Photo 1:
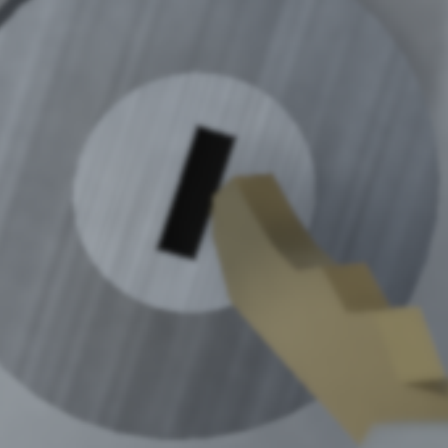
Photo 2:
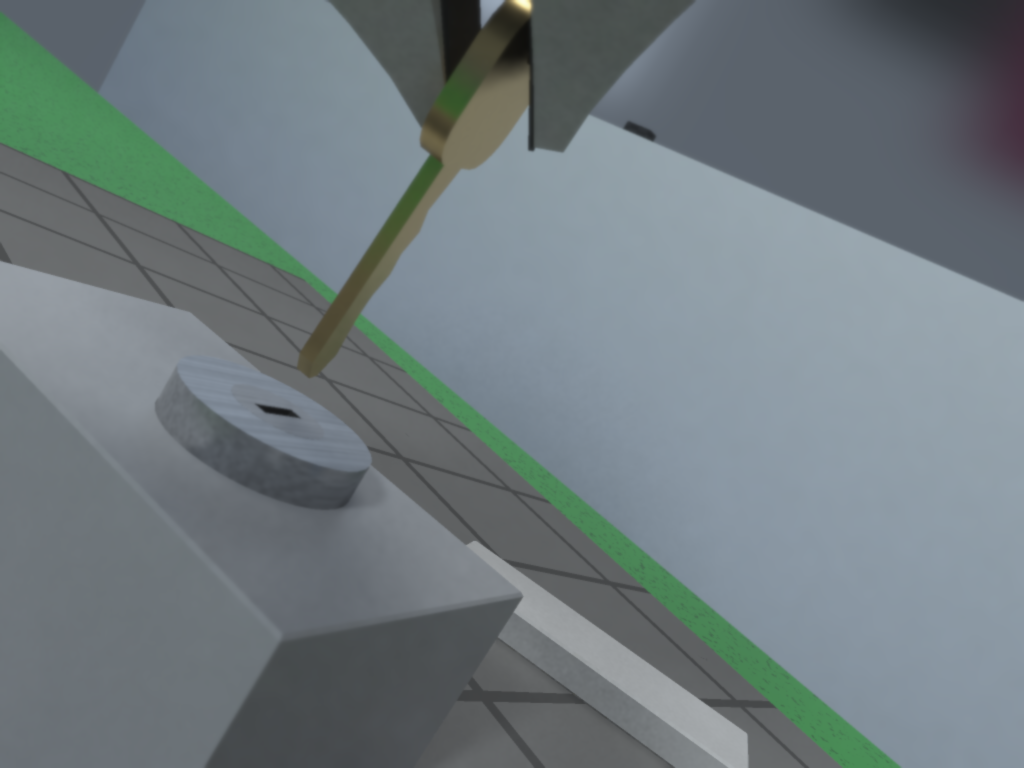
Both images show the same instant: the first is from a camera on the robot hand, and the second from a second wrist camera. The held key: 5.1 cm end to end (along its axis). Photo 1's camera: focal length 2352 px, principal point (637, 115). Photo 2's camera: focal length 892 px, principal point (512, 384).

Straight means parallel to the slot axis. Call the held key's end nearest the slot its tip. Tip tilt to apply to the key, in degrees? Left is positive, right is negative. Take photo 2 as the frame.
-3°
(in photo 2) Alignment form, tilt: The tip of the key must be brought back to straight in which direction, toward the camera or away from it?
The tip must be brought back 11° toward the camera.
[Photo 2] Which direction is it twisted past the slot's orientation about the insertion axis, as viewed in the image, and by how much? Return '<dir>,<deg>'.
counterclockwise,20
